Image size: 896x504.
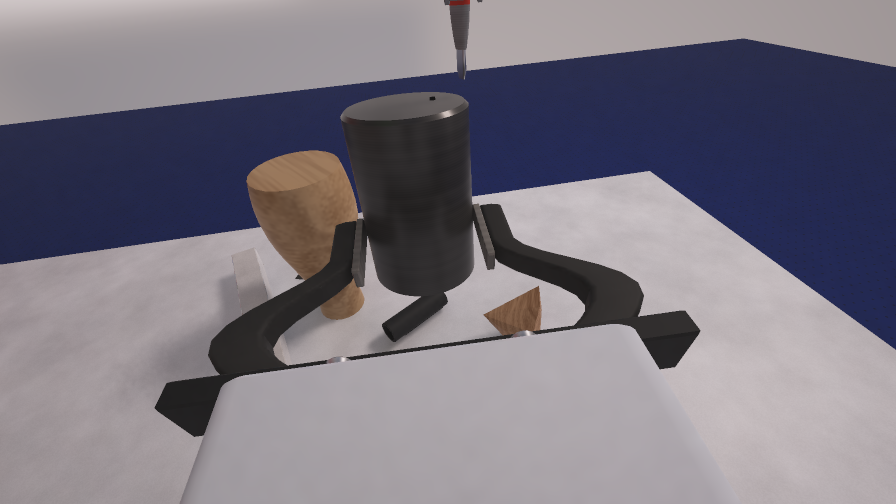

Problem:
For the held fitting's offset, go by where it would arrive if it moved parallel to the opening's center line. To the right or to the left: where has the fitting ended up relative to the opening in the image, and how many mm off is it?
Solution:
To the right, 8.7 mm

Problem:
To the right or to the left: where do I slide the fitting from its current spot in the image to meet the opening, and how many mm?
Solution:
To the left, 8.7 mm
